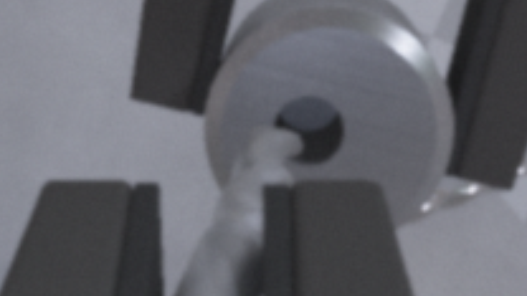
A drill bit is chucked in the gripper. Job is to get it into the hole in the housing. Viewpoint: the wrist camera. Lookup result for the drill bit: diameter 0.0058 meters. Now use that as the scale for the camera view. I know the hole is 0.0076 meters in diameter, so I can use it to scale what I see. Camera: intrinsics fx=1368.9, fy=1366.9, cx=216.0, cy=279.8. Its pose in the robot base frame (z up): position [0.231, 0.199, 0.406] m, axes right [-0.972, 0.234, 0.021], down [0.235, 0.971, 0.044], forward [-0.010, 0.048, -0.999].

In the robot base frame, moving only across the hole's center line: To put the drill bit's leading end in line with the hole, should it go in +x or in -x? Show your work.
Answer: Move right ≈ 3.4 mm, along [-0.96, 0.25, 0.08]
Move down in the image ≈ -0.7 mm, along [0.22, 0.94, -0.27]
x: 3.4 × -0.96 + -0.7 × 0.22 = -3.4 mm
Final answer: -x
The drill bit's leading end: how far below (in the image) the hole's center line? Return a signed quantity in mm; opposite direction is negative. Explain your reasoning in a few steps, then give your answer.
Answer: Leading end at [275, 140], hole at [308, 131]
Gap along the axis ≈ 1.5 mm
Pushed straight in, it lands at [275, 137]
Its miss has a component of 6.8 px down in the image
Scale that way ≈ 9.28 px/mm
Offset = 6.8 / 9.28 = 0.7 mm
Final answer: +0.7
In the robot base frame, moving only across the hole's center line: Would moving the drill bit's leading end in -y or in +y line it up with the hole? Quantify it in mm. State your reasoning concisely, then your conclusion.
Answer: Move right ≈ 3.4 mm, along [-0.96, 0.25, 0.08]
Move down in the image ≈ -0.7 mm, along [0.22, 0.94, -0.27]
y: 3.4 × 0.25 + -0.7 × 0.94 = 0.2 mm
Final answer: 0.2 mm +y
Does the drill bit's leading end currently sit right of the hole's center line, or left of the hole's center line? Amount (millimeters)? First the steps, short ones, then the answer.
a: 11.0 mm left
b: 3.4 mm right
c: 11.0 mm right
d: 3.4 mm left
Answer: Leading end at [275, 140], hole at [308, 131]
Gap along the axis ≈ 1.5 mm
Pushed straight in, it lands at [275, 137]
Its miss has a component of 32.6 px left
Scale that way ≈ 9.46 px/mm
Offset = 32.6 / 9.46 = 3.4 mm
Final answer: d
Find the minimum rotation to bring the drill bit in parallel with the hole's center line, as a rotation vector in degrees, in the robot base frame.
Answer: [0, -3, 1]
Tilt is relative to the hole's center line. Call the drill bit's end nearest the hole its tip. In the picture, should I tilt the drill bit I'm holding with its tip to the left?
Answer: Yes
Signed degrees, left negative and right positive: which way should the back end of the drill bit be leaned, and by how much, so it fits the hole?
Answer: +3°
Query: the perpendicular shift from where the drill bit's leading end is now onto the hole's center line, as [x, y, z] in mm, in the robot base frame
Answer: [-3.5, 0.2, 0.5]
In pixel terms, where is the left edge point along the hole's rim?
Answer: [272, 130]
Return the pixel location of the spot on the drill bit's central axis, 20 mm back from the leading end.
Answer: [257, 188]
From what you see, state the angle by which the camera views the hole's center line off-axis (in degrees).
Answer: 12
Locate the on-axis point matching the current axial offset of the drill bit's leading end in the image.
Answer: [308, 134]
